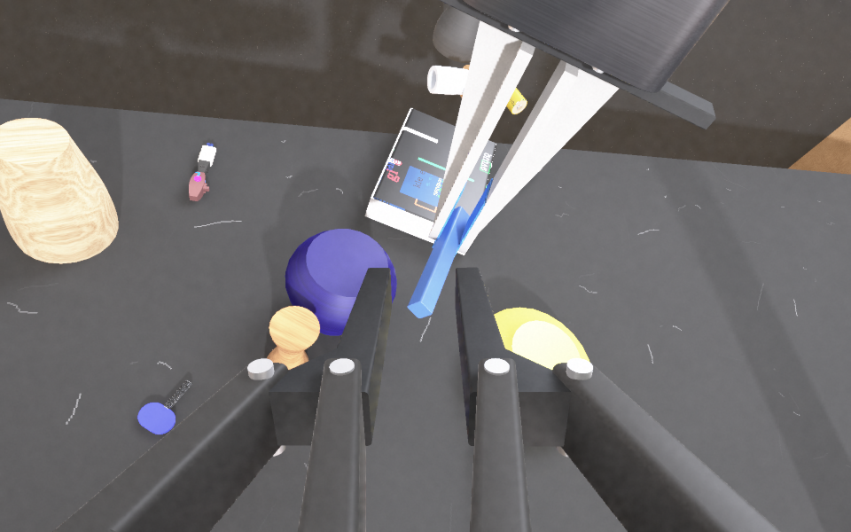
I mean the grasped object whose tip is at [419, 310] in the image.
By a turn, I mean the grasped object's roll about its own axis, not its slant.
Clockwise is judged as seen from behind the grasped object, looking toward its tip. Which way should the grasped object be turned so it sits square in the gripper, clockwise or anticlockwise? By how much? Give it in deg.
clockwise, 29°
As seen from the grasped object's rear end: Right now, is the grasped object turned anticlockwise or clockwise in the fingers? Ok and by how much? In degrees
anticlockwise, 29°
